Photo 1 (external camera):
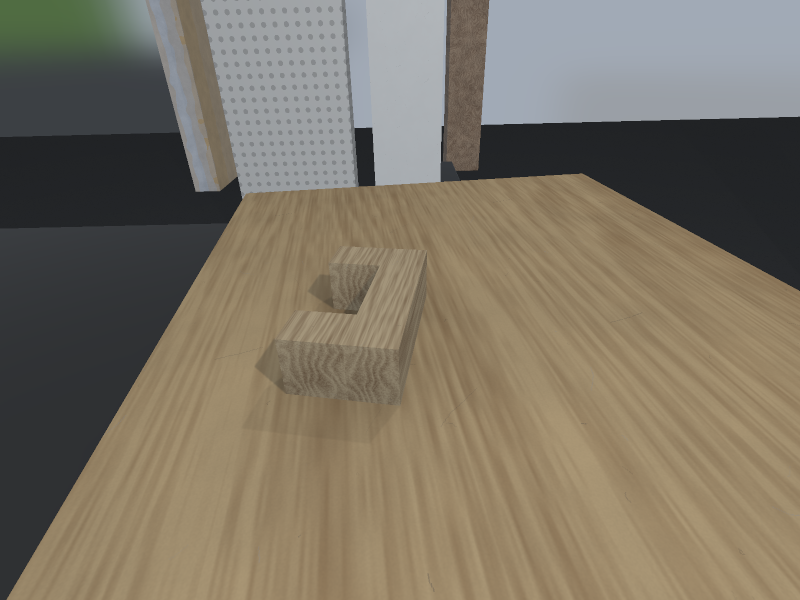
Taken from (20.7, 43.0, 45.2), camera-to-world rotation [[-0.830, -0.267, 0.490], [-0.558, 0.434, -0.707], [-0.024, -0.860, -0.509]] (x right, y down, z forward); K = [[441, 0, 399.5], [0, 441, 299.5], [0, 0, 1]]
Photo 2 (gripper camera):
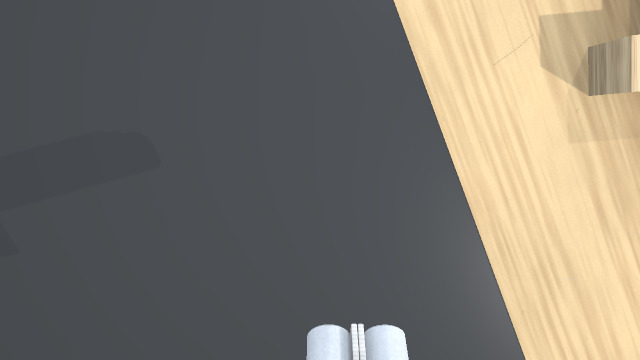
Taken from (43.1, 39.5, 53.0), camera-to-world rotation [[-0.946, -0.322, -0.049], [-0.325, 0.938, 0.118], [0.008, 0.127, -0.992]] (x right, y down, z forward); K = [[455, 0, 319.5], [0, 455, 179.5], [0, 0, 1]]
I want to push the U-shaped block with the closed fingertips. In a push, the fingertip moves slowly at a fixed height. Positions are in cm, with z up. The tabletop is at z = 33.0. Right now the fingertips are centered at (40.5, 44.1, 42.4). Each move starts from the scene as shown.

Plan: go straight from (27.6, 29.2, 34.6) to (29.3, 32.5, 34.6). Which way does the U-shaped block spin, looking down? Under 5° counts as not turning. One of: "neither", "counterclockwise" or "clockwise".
clockwise

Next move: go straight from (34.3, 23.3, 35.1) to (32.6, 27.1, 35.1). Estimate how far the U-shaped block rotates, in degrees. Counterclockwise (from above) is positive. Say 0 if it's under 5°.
0
